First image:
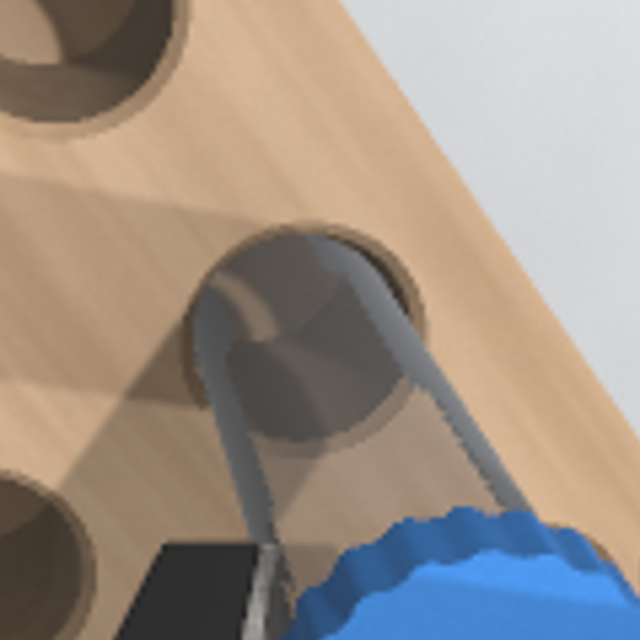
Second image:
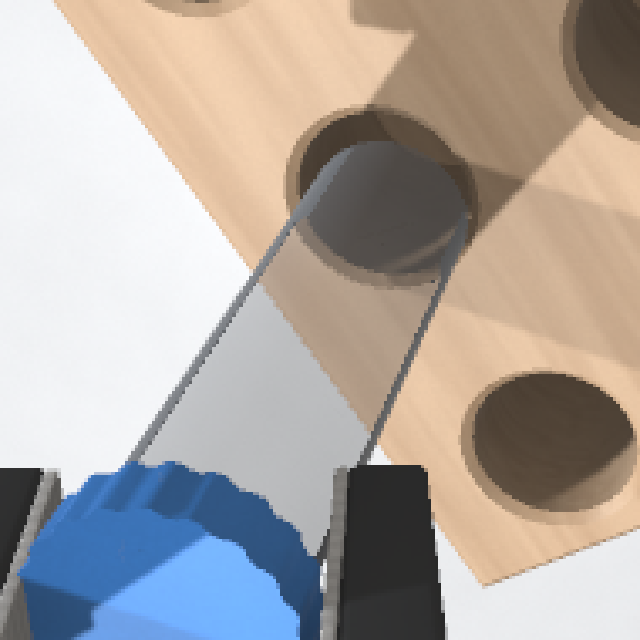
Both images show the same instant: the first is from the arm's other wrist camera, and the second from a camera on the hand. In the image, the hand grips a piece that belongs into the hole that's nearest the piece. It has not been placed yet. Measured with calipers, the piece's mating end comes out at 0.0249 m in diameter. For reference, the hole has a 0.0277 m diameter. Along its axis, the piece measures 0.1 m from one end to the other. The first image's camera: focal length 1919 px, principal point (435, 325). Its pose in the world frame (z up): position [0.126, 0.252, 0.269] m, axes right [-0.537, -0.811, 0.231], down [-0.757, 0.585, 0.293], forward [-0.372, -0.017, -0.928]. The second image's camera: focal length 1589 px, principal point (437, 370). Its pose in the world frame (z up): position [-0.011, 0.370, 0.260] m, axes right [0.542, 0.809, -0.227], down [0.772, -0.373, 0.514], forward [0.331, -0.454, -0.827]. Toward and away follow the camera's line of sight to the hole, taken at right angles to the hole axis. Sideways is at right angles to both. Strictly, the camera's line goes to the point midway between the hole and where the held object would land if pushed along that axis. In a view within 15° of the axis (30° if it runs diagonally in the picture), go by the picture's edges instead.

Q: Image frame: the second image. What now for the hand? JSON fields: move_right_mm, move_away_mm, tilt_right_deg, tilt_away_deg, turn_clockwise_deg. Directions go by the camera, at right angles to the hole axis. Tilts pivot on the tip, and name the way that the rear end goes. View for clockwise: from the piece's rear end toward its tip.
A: {"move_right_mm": -2.3, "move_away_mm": -1.1, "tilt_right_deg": -1, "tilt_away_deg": 1, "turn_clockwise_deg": 0}
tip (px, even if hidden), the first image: (293, 328)
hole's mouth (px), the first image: (305, 342)
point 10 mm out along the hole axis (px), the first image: (319, 367)
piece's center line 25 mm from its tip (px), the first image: (325, 397)
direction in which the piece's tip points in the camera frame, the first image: [-0.21, -0.31, 0.93]
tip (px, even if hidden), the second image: (389, 213)
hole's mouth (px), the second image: (380, 199)
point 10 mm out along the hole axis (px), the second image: (363, 228)
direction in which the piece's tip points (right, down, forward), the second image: [0.21, -0.51, 0.84]
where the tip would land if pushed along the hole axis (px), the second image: (390, 212)
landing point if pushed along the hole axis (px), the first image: (293, 327)
